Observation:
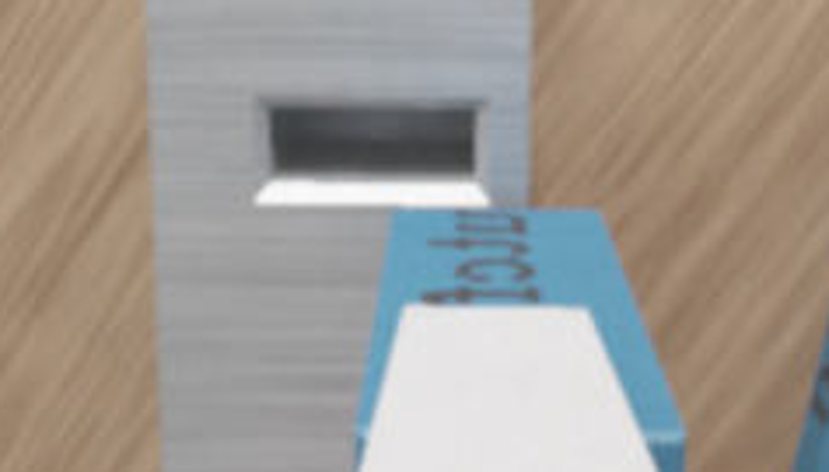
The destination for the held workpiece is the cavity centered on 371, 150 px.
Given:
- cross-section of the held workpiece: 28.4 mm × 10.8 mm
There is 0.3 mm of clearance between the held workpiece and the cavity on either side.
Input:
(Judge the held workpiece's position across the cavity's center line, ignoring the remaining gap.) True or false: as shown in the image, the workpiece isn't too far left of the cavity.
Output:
True
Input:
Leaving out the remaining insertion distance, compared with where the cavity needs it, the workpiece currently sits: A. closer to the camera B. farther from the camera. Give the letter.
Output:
B
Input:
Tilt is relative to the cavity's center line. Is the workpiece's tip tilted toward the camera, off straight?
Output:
No.
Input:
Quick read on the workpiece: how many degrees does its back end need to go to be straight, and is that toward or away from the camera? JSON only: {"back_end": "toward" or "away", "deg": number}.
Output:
{"back_end": "away", "deg": 5}
